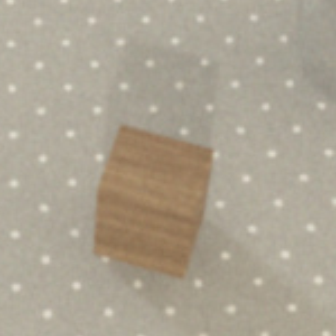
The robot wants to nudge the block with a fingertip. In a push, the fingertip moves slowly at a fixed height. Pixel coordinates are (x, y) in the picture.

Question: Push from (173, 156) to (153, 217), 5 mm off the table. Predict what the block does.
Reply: It slides along with almost no turn.
